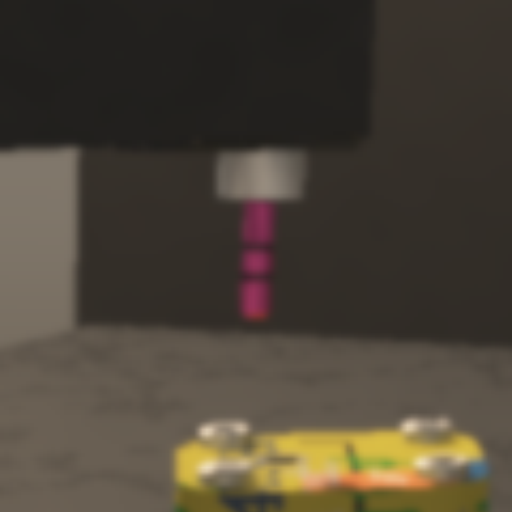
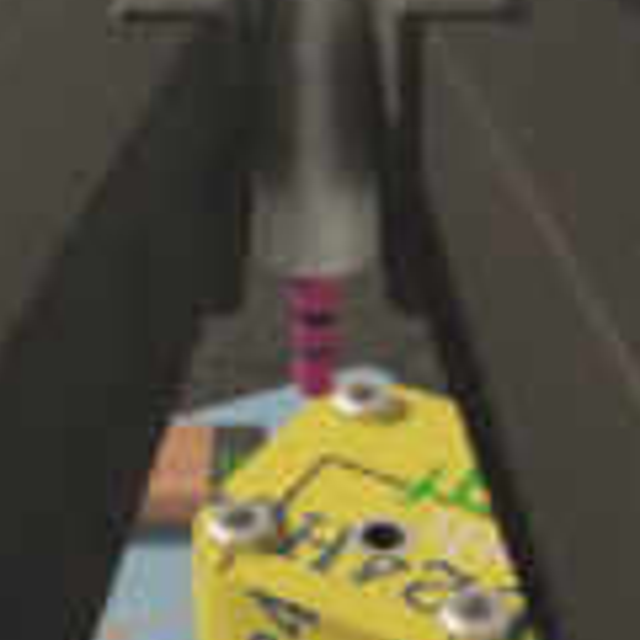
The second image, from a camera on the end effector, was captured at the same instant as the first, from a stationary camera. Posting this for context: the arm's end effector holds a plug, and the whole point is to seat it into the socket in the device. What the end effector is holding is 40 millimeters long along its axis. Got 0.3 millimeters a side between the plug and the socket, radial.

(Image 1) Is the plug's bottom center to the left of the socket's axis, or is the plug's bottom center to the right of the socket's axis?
left
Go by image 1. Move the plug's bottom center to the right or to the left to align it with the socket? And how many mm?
3.3 mm right
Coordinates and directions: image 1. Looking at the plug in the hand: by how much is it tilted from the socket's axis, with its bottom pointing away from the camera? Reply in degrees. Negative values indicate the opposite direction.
-2
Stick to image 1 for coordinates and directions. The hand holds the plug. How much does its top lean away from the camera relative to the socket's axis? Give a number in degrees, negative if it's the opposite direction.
2
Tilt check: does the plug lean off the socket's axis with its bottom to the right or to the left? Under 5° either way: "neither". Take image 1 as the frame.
neither
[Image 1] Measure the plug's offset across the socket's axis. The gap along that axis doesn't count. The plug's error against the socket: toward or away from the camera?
Away
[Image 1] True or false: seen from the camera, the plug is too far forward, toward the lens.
False
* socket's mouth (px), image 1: x=281, y=460
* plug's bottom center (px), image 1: x=255, y=315
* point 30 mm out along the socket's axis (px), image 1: x=285, y=201
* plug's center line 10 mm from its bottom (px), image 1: x=258, y=230
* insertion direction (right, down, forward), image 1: [-0.01, 1.00, -0.05]
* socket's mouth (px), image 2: x=382, y=536
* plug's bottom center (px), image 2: x=316, y=392
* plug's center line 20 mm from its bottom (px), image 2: x=315, y=185
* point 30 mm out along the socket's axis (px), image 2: x=392, y=254
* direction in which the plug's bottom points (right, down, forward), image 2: [0.00, 0.90, 0.43]
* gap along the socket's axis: 16.0 mm
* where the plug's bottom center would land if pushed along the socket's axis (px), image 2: x=315, y=536
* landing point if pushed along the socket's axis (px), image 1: x=252, y=452
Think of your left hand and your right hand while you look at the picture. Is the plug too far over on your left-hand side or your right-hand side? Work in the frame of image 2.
It's too far over on the left-hand side.
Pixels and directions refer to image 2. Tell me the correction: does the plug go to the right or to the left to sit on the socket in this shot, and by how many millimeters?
To the right, 6.3 millimeters
